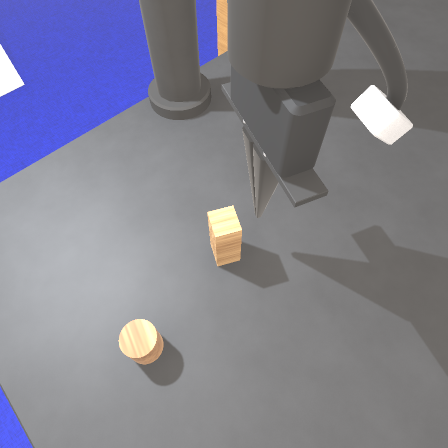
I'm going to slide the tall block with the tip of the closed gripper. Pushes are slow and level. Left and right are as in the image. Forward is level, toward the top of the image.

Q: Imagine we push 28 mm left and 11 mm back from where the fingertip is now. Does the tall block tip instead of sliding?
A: Yes
